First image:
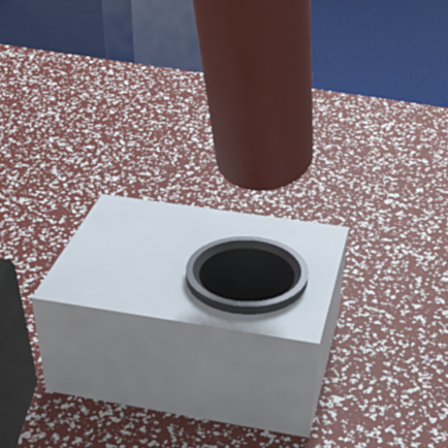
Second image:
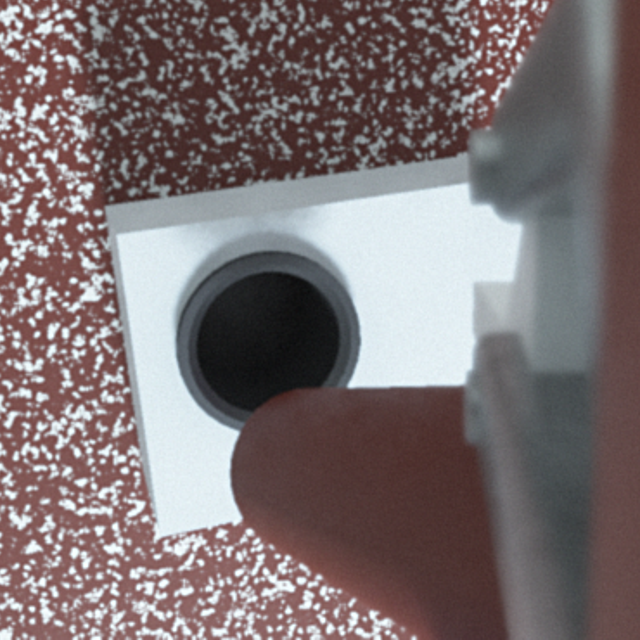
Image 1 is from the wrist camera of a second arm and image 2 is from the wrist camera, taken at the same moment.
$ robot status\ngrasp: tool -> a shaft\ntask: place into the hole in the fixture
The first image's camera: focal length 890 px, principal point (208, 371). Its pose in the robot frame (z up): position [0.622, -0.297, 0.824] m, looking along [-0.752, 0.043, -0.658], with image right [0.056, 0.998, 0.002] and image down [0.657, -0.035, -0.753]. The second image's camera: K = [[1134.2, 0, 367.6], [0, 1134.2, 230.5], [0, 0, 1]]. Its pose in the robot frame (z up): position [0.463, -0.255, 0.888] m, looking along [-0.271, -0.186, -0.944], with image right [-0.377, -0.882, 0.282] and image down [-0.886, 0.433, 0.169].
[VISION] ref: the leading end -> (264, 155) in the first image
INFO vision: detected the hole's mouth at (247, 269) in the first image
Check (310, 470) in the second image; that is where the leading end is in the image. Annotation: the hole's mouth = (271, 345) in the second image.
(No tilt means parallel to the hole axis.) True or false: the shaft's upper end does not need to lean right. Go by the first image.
false

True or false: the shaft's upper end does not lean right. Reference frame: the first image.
true

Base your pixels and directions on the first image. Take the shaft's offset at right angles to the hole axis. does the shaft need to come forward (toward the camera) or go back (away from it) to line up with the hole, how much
forward, 14.5 mm

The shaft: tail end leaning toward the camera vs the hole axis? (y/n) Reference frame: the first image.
Yes

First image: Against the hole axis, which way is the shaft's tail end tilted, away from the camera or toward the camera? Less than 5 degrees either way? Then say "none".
Toward
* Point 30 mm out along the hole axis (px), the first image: (250, 186)
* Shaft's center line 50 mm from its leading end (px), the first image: (252, 15)
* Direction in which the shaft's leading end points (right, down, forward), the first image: [0.11, 0.53, 0.84]
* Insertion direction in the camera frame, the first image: [0.00, 0.75, 0.66]
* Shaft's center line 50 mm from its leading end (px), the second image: (390, 492)
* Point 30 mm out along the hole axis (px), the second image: (303, 387)
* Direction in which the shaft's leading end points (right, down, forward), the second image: [-0.28, 0.14, 0.95]
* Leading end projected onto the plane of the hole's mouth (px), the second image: (274, 413)
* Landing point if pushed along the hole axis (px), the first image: (260, 245)

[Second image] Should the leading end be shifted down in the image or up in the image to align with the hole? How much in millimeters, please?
Up, 15.1 mm
